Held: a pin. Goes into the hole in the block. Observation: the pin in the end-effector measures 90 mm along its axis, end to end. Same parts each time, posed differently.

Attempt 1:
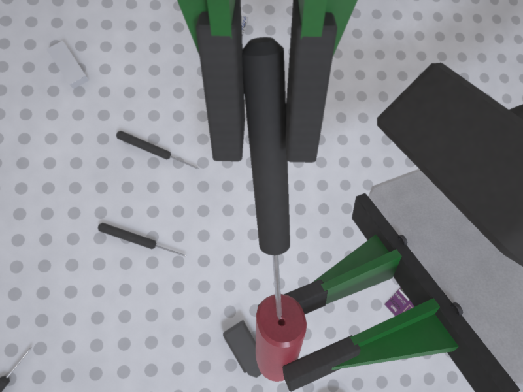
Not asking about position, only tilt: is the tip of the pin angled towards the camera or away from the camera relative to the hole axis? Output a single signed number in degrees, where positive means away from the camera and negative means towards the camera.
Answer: -13
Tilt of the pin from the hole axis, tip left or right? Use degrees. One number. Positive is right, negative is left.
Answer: 7
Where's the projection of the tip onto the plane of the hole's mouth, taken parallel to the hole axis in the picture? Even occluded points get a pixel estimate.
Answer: (279, 320)

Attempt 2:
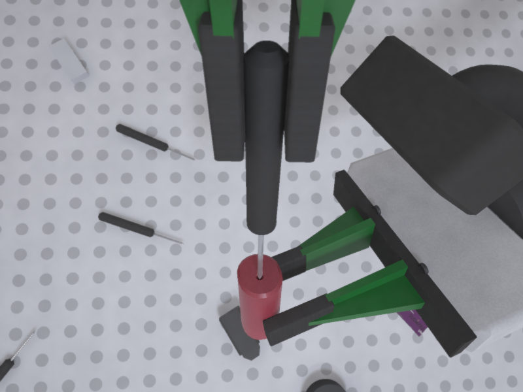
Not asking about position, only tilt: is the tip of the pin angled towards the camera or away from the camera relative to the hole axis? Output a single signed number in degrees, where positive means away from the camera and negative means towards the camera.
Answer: 0
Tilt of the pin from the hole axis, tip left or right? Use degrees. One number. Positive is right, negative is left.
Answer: -1
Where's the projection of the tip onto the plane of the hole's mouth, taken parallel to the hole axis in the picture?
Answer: (259, 279)

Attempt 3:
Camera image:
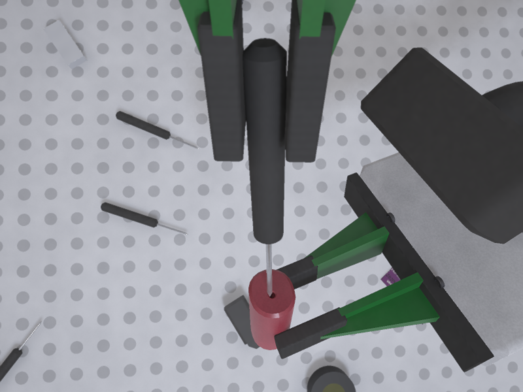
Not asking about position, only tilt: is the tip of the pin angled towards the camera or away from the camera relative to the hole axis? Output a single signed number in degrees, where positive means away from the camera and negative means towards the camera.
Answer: -10
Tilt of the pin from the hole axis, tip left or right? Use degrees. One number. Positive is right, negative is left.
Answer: 3
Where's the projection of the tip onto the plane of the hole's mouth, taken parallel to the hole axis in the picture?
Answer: (269, 297)

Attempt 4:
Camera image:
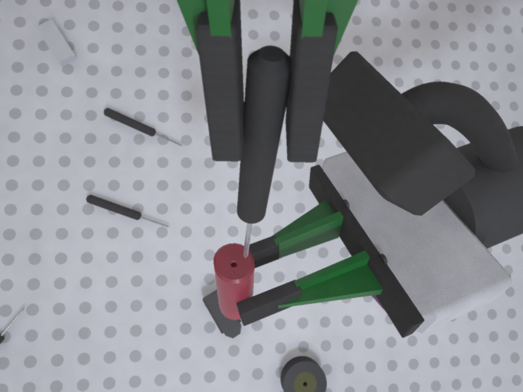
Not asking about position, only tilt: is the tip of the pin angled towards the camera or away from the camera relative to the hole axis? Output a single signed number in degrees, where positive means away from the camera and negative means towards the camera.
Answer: 4
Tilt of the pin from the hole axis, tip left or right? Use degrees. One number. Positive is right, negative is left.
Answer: -3
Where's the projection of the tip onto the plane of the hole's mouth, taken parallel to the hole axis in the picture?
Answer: (245, 271)

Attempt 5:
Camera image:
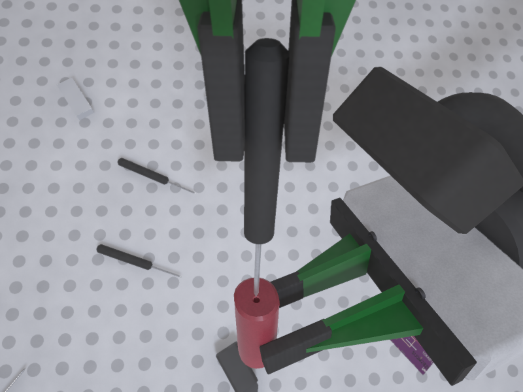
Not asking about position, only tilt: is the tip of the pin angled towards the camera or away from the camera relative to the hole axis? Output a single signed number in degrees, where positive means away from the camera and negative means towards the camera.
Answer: 0
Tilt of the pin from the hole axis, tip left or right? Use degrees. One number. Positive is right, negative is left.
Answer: -2
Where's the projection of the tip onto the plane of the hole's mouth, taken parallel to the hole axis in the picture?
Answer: (256, 305)

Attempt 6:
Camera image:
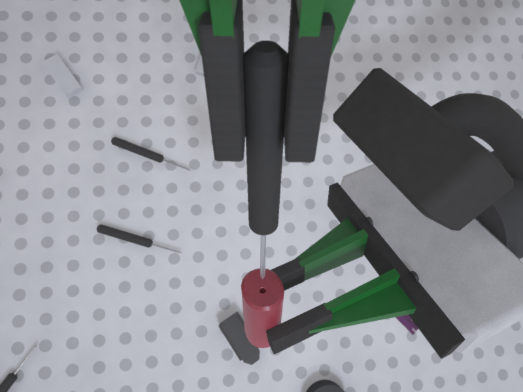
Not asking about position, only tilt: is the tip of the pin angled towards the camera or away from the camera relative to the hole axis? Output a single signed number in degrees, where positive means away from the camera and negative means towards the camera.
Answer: 0
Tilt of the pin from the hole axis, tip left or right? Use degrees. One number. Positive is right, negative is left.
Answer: 0
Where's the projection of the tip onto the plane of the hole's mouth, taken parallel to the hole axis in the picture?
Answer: (262, 294)

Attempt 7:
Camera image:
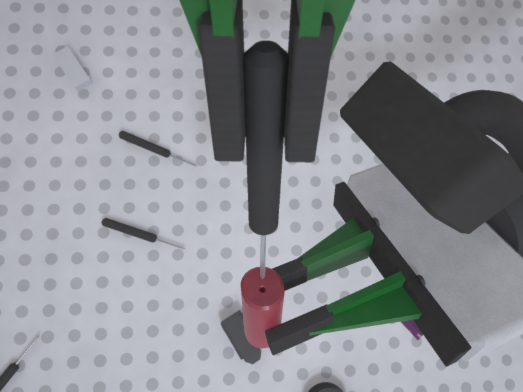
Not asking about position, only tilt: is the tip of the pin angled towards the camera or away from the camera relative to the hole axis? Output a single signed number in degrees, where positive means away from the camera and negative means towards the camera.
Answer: 0
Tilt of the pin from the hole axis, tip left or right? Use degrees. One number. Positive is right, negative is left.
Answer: 0
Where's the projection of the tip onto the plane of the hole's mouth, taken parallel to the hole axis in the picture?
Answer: (262, 289)

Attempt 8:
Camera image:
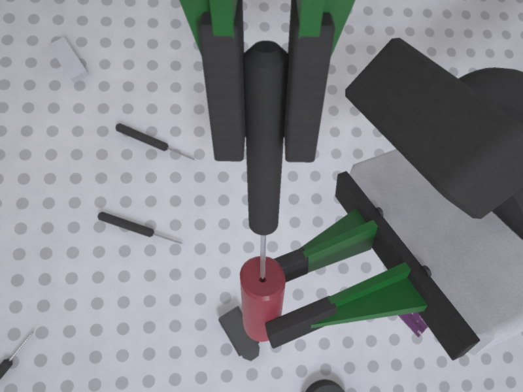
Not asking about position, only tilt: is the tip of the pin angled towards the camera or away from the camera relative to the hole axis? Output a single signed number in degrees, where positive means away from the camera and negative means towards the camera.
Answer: 0
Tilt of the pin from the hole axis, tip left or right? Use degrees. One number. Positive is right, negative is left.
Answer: 0
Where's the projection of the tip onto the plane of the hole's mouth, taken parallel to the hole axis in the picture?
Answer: (262, 279)
